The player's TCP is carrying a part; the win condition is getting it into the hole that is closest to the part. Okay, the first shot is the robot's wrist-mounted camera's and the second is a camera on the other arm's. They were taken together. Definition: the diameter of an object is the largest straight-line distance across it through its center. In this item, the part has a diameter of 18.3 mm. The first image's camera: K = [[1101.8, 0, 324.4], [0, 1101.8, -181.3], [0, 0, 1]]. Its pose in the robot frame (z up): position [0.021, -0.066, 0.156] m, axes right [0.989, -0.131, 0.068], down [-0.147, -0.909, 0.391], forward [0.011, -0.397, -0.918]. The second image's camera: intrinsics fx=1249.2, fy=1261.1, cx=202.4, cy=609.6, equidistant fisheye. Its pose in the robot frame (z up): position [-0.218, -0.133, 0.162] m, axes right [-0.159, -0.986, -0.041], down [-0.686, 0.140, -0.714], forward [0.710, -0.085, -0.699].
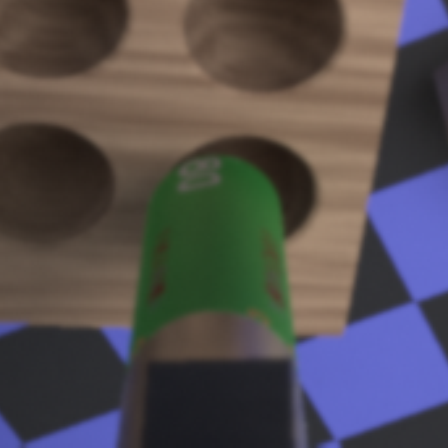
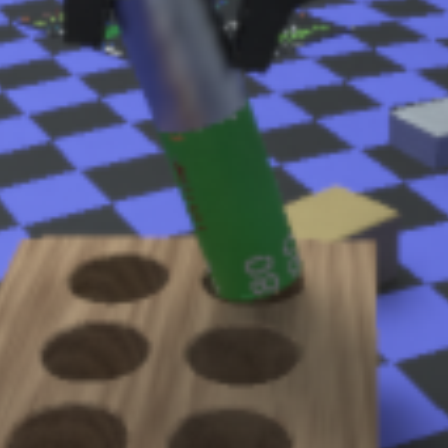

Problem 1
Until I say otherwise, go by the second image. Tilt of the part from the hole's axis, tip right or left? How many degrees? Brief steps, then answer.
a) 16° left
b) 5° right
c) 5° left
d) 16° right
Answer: Tip at (259, 277)
50 mm back along its center line: (180, 50)
If it were straight, that would be at (253, 40)
The difference has a component of 74.2 px left
At about 5.52 px/mm, that's 74.2 / 5.52 = 13.4 mm
Its tail end leans asin(13.4 / 50) = 16° that way, so its tip points right
Final answer: d

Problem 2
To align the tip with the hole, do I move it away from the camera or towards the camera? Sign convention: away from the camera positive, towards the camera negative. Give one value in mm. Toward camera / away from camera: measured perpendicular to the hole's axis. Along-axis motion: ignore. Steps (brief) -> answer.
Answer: The second image: tip at (259, 277), hole at (253, 278)
The first image: tip at (213, 217), hole at (241, 199)
Let g be the gap along the axis, d the offset away from the second image's camera, and s the offset to the right in the second image
s ≈ 1.1 mm
In the second image it looks 0.2 mm out along the axis: 0.87 g + 0.49 d = 0.2
In the first image it looks -3.8 mm across the axis (right is positive): 1.0 d - 0.02 s = -3.8
Solving: g = 2.4 mm, d = -3.8 mm
Final answer: 3.8

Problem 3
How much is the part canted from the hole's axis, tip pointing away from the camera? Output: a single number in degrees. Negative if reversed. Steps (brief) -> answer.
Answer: If it were straight, the part would be seen about 61° from end-on
It's seen about 63° from end-on
Its tail end leans 63 - 61 = 2° away from the camera, so its tip points towards the camera
Final answer: -2
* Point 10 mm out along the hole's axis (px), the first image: (241, 253)
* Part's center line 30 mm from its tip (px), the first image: (212, 350)
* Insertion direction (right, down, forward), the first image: [-0.07, -0.39, 0.92]
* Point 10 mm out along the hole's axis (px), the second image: (252, 235)
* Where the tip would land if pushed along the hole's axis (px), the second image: (259, 287)
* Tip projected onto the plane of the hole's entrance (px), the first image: (214, 205)
